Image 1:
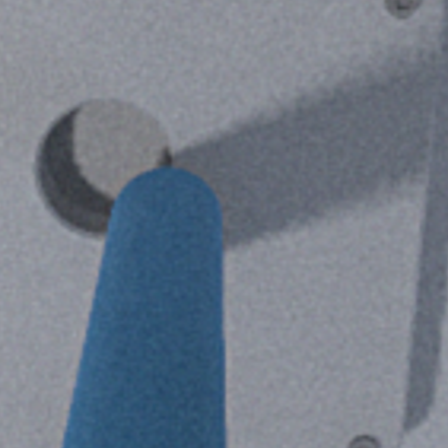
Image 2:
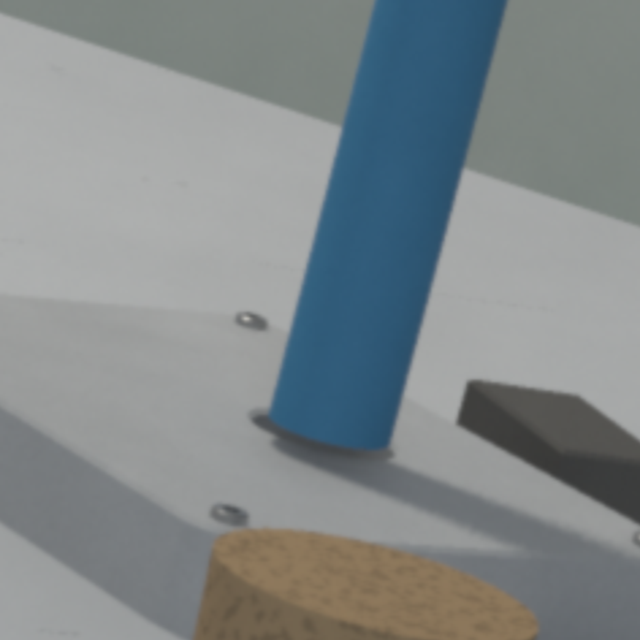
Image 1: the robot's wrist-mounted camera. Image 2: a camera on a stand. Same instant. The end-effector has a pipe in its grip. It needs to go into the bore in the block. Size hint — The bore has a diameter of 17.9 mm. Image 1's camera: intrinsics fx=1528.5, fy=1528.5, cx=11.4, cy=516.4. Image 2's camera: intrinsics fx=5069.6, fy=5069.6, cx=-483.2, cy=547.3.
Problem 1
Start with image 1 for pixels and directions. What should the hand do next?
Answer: Shift the pipe 9 mm left and 5 mm closer to the camera. Then guide it straight in.
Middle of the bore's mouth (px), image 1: (104, 170)
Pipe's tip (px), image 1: (166, 222)
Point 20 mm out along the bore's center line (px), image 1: (94, 211)
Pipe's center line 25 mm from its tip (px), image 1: (160, 282)
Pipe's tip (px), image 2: (329, 429)
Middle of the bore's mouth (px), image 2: (324, 433)
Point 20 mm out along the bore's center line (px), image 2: (365, 276)
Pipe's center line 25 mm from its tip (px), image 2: (381, 229)
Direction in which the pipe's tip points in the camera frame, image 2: [-0.20, 0.94, 0.28]
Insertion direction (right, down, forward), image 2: [-0.20, 0.94, 0.28]
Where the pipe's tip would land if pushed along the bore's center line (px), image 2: (322, 453)
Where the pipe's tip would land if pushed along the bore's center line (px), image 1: (166, 216)
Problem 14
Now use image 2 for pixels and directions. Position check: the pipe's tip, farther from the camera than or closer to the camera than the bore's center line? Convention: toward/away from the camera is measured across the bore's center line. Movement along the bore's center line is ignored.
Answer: Closer
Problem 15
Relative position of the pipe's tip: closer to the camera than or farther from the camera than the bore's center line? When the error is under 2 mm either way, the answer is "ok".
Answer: Closer
